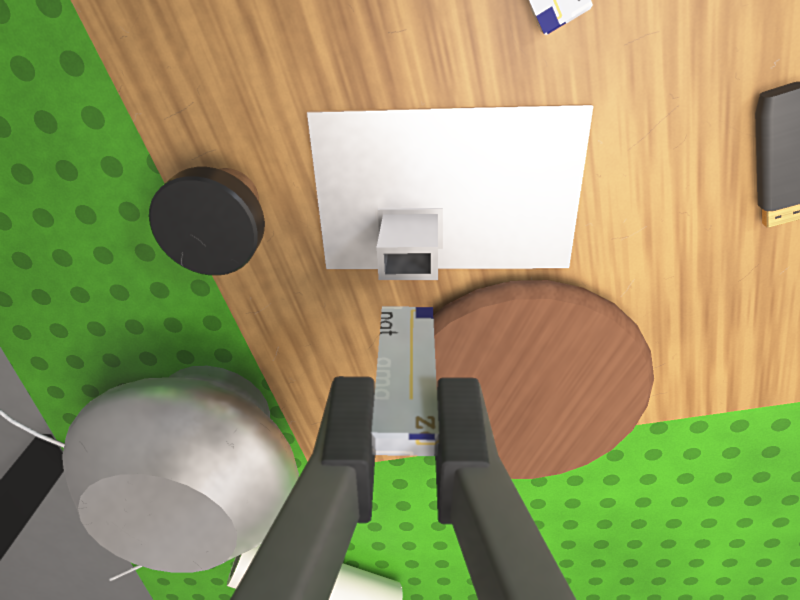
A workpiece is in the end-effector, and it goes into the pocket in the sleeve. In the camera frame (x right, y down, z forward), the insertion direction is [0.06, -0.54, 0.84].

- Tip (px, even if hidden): [407, 315]
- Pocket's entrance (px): [407, 263]
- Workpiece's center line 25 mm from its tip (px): [406, 369]
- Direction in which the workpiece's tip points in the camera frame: [0.02, -0.57, 0.82]
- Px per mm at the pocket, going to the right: 2.9
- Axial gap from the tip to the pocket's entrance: 25 mm
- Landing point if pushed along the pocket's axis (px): [410, 274]
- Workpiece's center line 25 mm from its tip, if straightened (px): [403, 366]
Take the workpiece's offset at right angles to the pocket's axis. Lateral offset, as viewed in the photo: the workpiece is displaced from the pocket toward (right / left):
Right
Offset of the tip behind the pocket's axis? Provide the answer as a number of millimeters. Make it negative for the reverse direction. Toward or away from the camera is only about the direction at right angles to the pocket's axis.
4
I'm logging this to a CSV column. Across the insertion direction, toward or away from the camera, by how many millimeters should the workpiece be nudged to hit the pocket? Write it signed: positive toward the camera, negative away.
4
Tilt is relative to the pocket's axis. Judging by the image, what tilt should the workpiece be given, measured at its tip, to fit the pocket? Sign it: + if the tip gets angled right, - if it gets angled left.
2°
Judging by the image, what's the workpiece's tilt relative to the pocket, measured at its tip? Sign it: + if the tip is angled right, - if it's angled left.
-2°
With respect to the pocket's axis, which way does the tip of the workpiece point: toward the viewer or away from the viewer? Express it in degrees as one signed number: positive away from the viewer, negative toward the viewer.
-2
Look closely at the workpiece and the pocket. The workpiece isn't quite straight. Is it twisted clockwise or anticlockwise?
clockwise
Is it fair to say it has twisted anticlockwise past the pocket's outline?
No
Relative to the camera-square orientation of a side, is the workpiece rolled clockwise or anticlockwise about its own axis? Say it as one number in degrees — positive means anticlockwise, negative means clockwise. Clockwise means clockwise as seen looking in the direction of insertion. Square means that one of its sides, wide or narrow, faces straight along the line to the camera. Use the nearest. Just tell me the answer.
0
